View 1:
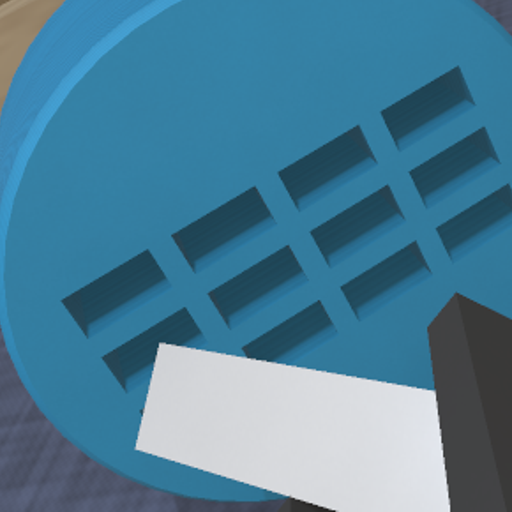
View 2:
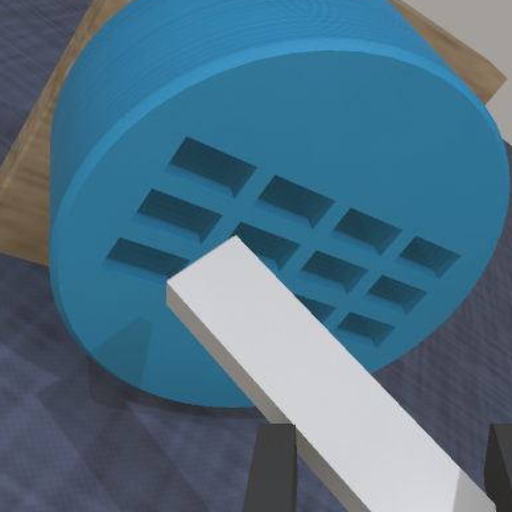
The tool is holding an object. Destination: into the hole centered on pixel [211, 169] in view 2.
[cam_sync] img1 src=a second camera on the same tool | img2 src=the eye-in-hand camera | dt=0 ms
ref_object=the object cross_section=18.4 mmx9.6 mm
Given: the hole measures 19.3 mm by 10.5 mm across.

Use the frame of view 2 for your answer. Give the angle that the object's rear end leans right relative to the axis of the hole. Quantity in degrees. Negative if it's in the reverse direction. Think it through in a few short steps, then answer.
Tip at (200, 267)
50 mm back along its center line: (363, 445)
If it were straight, that would be at (247, 474)
The difference has a component of 124.7 px right
At about 5.68 px/mm, that's 124.7 / 5.68 = 22.0 mm
Its rear end leans asin(22.0 / 50) = 26° that way, so its tip points left
Final answer: 26
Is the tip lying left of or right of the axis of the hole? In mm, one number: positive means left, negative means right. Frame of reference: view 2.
7.9
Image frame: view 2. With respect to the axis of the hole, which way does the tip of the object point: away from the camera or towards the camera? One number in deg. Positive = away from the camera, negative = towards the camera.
-24
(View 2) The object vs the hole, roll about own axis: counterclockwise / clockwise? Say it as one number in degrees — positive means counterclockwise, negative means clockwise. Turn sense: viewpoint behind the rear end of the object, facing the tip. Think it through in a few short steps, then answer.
Across its tip, its midline runs from (166, 290) to (231, 246)
Matched to the hole, that would run from (173, 274) to (223, 262)
So it's rolled about 35° counterclockwise
Final answer: 35
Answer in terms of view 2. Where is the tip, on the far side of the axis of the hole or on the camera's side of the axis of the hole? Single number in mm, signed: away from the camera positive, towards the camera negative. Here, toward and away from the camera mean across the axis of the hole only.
9.2
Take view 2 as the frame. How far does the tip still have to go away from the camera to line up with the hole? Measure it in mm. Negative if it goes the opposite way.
-9.2
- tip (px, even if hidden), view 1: (166, 398)
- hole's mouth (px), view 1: (118, 294)
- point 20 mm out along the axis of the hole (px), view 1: (131, 347)
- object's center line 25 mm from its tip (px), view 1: (261, 420)
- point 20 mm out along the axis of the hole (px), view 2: (227, 222)
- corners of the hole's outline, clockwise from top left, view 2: (186, 136), (257, 167), (234, 199), (162, 171)
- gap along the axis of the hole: 21.3 mm
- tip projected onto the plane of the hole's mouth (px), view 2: (186, 208)
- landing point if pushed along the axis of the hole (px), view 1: (149, 337)
